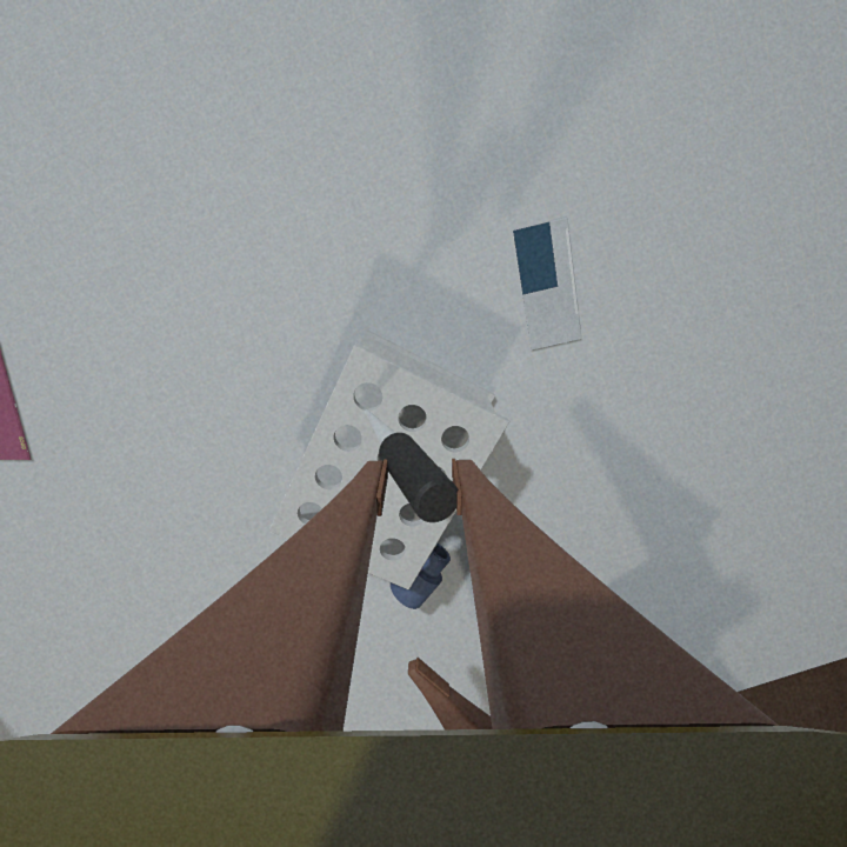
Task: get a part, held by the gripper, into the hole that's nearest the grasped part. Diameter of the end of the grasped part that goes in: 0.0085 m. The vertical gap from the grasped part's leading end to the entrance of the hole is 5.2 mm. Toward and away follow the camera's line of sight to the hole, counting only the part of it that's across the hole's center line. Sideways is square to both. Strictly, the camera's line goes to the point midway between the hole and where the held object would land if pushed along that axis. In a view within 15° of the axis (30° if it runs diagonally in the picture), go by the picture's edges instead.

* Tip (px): (366, 411)
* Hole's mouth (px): (368, 396)
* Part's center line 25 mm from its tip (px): (382, 431)
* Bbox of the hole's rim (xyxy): [353, 382, 382, 410]
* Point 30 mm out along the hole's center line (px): (358, 418)
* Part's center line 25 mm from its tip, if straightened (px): (358, 431)
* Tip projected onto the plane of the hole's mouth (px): (368, 407)
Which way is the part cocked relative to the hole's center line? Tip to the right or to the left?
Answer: Left
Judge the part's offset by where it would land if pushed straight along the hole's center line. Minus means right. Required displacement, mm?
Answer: 1.8 mm
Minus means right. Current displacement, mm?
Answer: -1.8 mm
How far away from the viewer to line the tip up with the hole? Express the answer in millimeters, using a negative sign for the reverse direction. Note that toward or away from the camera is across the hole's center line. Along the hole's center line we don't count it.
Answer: -4.5
